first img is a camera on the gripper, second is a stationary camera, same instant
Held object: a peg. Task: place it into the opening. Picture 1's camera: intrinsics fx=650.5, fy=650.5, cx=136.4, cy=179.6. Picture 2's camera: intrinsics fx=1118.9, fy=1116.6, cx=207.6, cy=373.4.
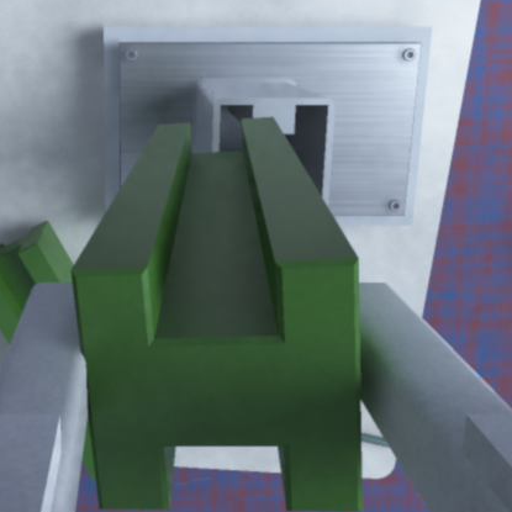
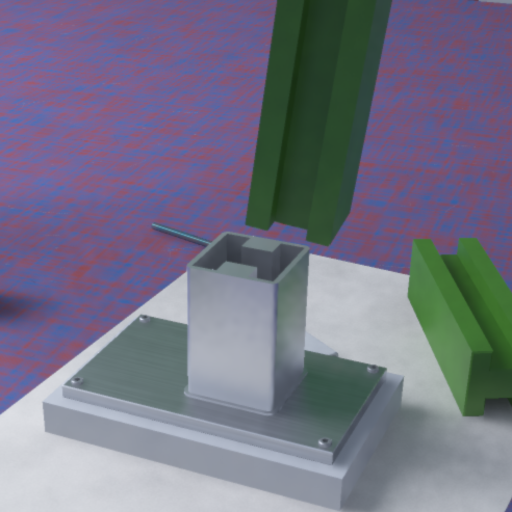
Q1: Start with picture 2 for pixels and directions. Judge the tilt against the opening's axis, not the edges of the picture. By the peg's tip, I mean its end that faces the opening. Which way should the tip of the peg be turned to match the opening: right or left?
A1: Right

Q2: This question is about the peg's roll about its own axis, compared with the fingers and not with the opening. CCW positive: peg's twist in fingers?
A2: +5°

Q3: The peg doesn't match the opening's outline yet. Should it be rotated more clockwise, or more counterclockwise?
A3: It should be rotated more clockwise.

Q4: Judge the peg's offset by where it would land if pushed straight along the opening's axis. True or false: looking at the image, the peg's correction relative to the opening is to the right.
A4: False

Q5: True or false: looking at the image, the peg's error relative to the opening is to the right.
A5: True

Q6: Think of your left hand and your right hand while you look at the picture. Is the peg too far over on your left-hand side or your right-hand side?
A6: It's too far over on the right-hand side.

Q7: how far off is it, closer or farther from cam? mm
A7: closer, 6.1 mm

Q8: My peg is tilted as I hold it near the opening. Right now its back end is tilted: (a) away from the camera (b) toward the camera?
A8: b
